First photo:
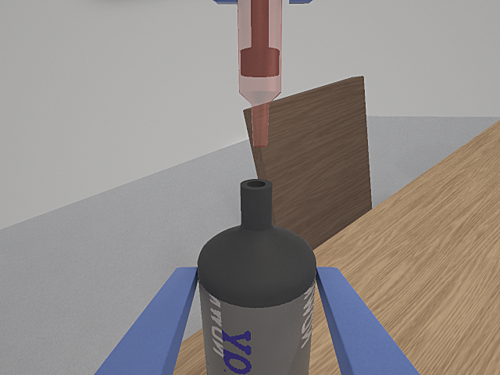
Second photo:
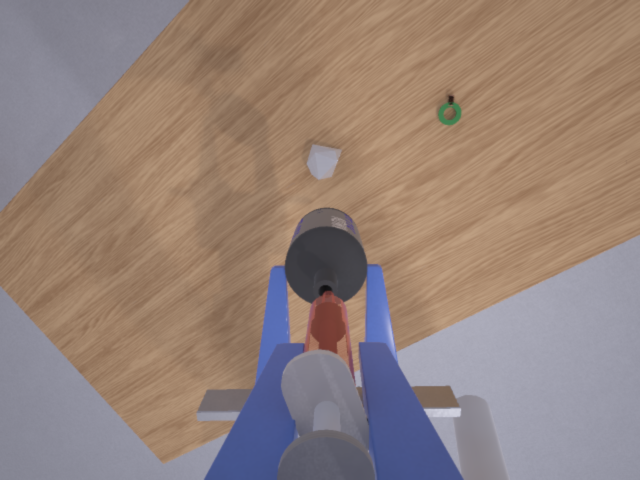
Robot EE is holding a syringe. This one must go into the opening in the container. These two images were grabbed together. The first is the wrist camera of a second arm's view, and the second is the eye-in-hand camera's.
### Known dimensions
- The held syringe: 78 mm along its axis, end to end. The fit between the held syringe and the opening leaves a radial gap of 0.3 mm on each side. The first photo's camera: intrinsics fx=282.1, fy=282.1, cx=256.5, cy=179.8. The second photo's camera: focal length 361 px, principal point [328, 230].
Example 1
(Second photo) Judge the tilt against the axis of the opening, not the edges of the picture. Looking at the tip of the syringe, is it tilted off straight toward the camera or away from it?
Away

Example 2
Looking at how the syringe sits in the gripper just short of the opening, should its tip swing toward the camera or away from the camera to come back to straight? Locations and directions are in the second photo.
Its tip should swing 6° toward the camera.

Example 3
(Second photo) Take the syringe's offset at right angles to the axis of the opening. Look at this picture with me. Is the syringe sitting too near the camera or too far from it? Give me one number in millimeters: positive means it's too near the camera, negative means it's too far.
+3.0 mm

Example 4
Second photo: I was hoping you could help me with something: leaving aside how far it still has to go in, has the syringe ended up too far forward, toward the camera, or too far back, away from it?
forward

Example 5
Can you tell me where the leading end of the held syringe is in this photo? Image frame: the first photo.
[260, 146]

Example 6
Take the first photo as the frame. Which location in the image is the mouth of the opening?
[256, 184]

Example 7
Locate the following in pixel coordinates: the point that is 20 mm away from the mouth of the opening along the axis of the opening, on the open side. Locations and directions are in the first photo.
[255, 114]

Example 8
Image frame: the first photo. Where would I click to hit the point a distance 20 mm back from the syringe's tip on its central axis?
[260, 73]

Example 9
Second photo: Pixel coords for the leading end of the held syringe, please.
[328, 296]

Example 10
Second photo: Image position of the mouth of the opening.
[325, 291]

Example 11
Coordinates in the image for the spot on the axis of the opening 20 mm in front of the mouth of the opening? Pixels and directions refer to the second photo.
[324, 316]

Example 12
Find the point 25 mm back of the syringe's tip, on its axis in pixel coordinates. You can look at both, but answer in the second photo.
[328, 326]

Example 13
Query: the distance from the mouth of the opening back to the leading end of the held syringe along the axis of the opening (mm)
10.6

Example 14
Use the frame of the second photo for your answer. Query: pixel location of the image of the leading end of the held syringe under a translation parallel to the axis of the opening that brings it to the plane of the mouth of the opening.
[328, 284]

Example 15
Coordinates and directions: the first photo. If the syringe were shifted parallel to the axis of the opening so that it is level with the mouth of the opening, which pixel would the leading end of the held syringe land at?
[260, 180]
